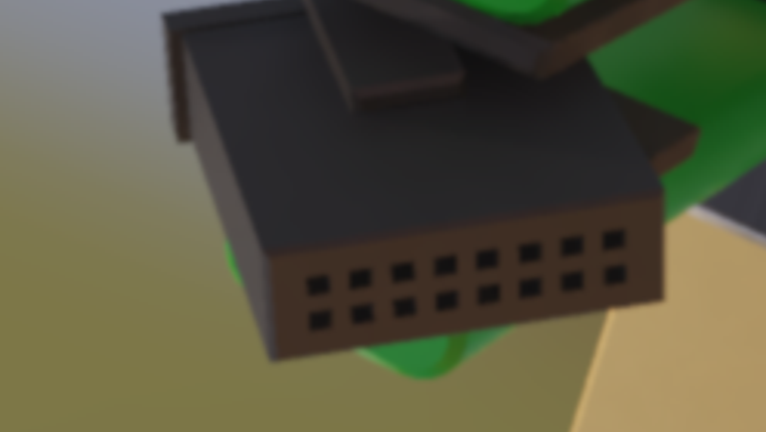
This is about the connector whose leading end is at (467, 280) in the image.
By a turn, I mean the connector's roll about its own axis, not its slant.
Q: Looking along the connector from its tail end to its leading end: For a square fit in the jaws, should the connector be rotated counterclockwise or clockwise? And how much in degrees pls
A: Counterclockwise, 18 degrees
